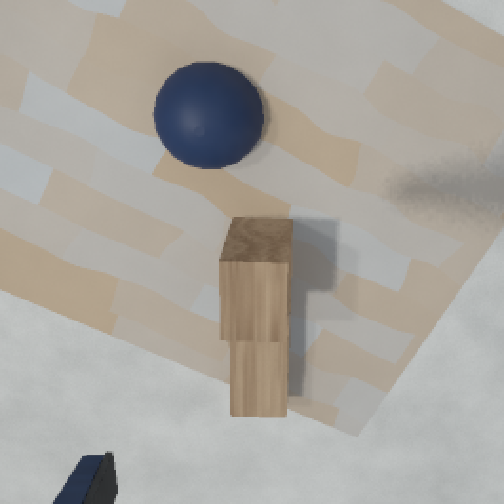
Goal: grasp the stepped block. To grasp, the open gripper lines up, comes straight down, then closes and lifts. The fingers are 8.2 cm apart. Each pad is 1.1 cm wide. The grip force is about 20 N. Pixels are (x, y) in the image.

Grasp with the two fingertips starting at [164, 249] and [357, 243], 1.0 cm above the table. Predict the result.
It's held firmly, and lifts cleanly.
